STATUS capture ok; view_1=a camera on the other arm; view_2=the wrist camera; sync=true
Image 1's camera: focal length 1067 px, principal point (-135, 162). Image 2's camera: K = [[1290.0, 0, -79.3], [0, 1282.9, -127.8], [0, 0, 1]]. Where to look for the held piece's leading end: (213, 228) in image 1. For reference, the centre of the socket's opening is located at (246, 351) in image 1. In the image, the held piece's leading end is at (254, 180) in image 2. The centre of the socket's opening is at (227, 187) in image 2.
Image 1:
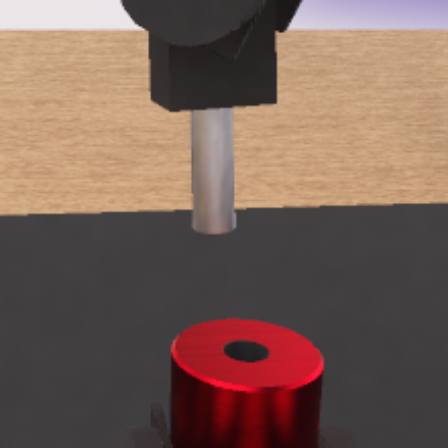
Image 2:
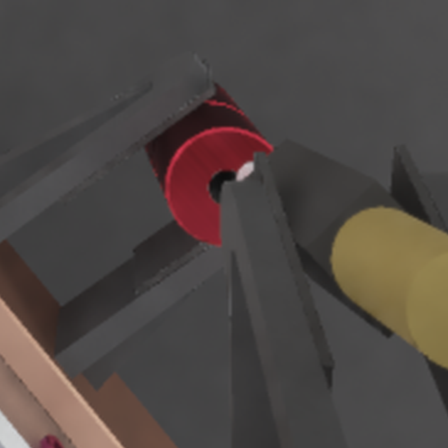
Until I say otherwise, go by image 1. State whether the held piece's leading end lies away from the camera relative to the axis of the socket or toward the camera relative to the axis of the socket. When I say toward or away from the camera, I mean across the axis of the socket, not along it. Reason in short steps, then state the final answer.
Image 1: leading end at (213, 228), socket at (246, 351)
Image 2: leading end at (254, 180), socket at (227, 187)
Let g be the gap along the axis, d the offset away from image 1's camera, and s the offset to the right in image 1
s ≈ -4.1 mm
In image 1 it looks 13.5 mm out along the axis: 0.88 g + 0.48 d + 0.01 s = 13.5
In image 2 it looks 3.4 mm across the axis (right is positive): 0.99 d - 0.11 s = 3.4
Solving: g = 13.8 mm, d = 3.0 mm
So: away
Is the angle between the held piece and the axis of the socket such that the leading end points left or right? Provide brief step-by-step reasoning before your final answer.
Leading end at (213, 228)
10 mm back along its center line: (211, 143)
If it were straight, that would be at (216, 146)
The difference has a component of 5.0 px left
At about 9.33 px/mm, that's 5.0 / 9.33 = 0.5 mm
Its tail end leans asin(0.5 / 10) = 3° that way, so its leading end points right
So: right
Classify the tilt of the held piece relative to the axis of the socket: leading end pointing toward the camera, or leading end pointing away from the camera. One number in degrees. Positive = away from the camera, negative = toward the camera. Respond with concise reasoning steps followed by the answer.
If it were straight, the held piece would be seen about 67° from end-on
It's seen about 74° from end-on
Its tail end leans 74 - 67 = 7° away from the camera, so its leading end points toward the camera
So: -7
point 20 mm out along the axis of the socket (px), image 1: (253, 189)
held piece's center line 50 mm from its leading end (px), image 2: (416, 280)
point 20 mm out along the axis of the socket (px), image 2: (255, 234)
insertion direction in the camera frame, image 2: [0.07, -0.04, 1.00]
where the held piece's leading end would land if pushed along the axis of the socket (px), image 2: (235, 152)
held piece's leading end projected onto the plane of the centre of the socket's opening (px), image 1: (209, 335)
